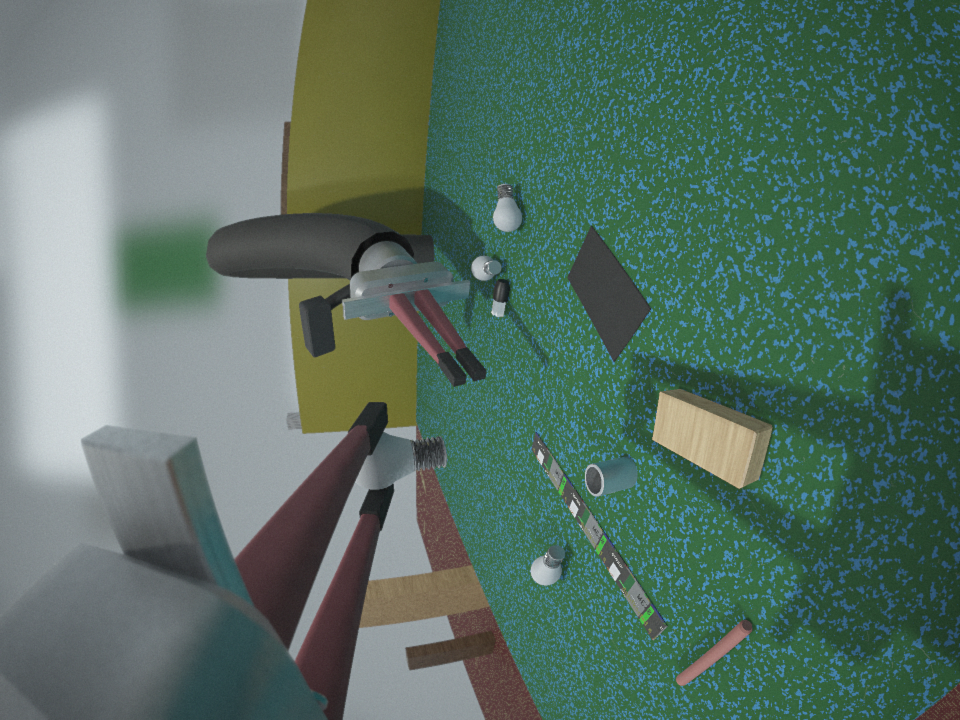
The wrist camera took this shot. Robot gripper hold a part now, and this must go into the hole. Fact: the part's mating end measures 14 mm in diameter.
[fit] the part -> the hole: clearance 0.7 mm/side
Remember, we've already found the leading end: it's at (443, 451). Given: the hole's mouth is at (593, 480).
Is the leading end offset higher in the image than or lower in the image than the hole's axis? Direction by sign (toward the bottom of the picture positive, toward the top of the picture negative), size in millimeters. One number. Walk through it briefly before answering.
Leading end at (443, 451), hole at (593, 480)
Gap along the axis ≈ 85.1 mm
Pushed straight in, it lands at (607, 428)
Its miss has a component of 47.8 px toward the top of the picture
Scale that way ≈ 1.88 px/mm
Offset = 47.8 / 1.88 = 25.4 mm
Answer: -25.4
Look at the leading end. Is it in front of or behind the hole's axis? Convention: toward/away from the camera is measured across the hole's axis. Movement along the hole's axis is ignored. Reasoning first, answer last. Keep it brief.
Leading end at (443, 451), hole at (593, 480)
Gap along the axis ≈ 85.1 mm
Pushed straight in, it lands at (607, 428)
Its miss has a component of 23.2 px toward the viewer
Scale that way ≈ 1.06 px/mm
Offset = 23.2 / 1.06 = 21.9 mm
Answer: in front
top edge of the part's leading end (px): (441, 436)
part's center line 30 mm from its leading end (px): (373, 460)
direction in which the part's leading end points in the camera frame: [0.95, -0.07, 0.30]
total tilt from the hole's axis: 2°
